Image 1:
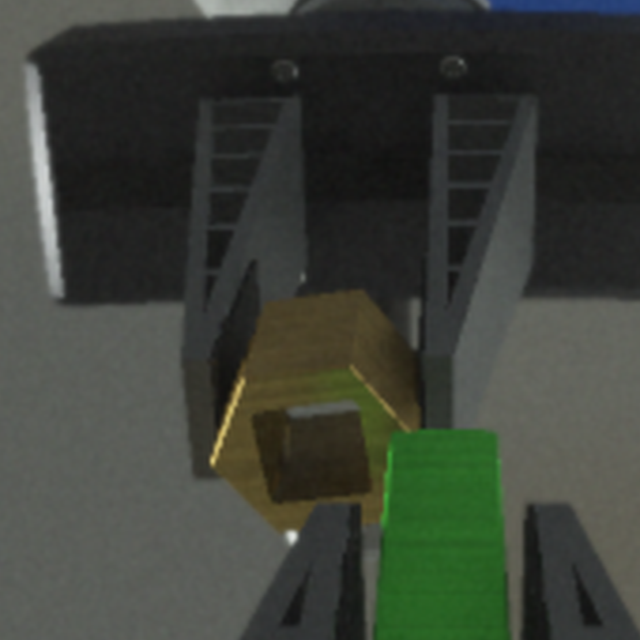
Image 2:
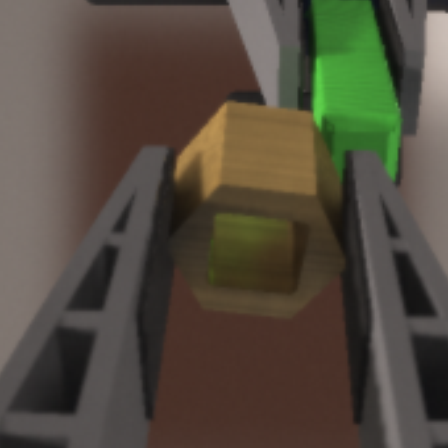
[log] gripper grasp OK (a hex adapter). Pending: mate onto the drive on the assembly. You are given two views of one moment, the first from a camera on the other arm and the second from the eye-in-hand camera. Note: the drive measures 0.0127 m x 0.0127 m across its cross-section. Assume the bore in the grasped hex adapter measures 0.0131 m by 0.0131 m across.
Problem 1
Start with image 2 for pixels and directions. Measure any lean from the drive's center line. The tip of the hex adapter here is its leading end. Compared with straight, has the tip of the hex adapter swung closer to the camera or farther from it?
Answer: closer

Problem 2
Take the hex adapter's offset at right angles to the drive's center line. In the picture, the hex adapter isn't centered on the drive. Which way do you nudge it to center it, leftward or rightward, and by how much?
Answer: Rightward, 16.0 mm

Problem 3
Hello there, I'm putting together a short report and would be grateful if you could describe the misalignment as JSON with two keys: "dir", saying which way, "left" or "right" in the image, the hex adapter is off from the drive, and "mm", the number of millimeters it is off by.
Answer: {"dir": "left", "mm": 16.0}

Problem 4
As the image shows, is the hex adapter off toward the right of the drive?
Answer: No

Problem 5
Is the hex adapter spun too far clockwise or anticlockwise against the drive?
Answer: clockwise

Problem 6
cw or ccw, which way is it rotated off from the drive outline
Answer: cw
